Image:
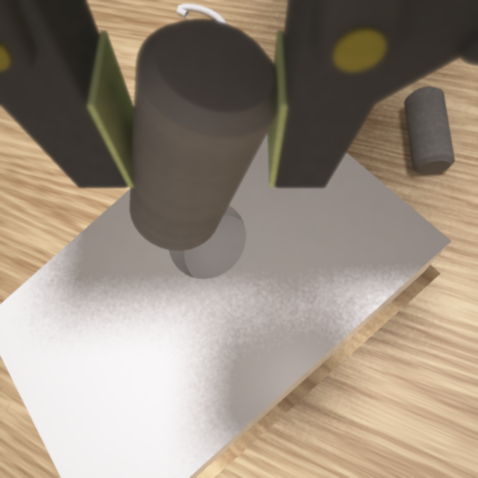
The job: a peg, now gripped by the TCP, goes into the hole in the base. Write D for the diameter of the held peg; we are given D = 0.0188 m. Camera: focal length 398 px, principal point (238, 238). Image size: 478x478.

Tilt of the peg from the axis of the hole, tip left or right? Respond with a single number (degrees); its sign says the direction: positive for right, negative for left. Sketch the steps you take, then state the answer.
Tip at (175, 212)
30 mm back along its center line: (200, 122)
If it were straight, that would be at (92, 140)
The difference has a component of 94.6 px right
At about 6.41 px/mm, that's 94.6 / 6.41 = 14.8 mm
Its rear end leans asin(14.8 / 30) = 30° that way, so its tip points left
So: -30
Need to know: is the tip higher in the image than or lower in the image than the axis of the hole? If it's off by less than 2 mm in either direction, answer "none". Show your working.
Tip at (175, 212), hole at (206, 238)
Gap along the axis ≈ 23.6 mm
Pushed straight in, it lands at (209, 243)
Its miss has a component of 4.9 px down in the image
Scale that way ≈ 3.57 px/mm
Offset = 4.9 / 3.57 = 1.4 mm
So: none
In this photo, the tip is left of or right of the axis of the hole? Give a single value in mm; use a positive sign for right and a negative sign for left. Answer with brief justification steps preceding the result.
Tip at (175, 212), hole at (206, 238)
Gap along the axis ≈ 23.6 mm
Pushed straight in, it lands at (209, 243)
Its miss has a component of 3.7 px right
Scale that way ≈ 3.55 px/mm
Offset = 3.7 / 3.55 = 1.0 mm
So: 1.0
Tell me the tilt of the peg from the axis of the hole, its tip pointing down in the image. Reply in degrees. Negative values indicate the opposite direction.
6
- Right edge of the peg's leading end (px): (209, 217)
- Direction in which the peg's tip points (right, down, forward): [-0.26, 0.38, 0.89]
